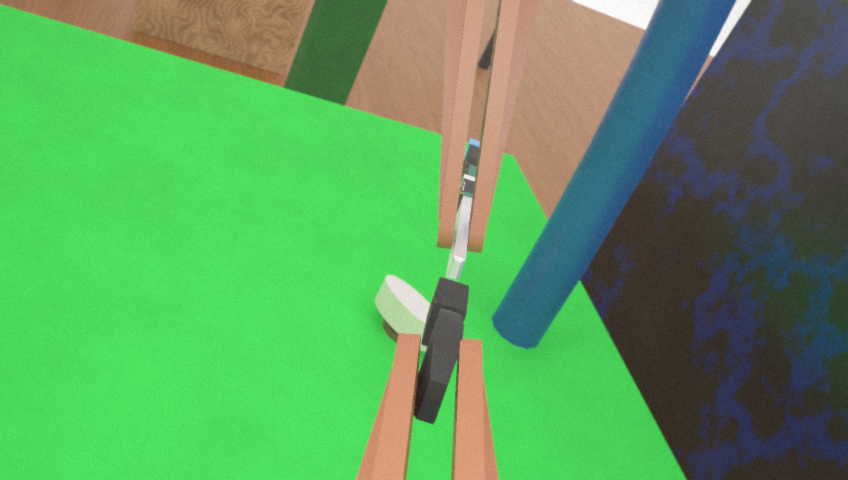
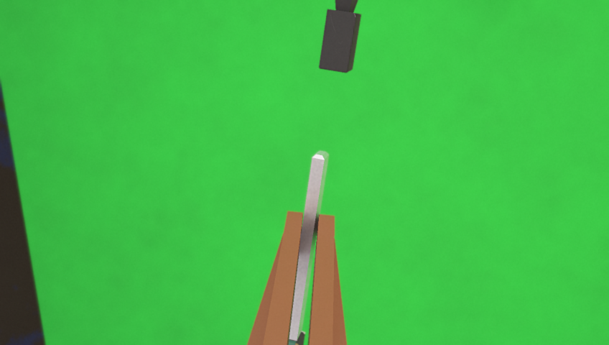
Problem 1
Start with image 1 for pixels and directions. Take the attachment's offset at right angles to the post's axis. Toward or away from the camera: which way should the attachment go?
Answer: Away from the camera

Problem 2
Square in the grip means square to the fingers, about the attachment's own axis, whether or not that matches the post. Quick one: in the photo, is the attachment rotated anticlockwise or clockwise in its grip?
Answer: It's rotated clockwise in its grip.

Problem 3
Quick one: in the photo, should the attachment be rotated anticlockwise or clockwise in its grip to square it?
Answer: It should be rotated anticlockwise in its grip.

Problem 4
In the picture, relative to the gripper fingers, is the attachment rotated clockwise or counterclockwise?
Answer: It's rotated clockwise.
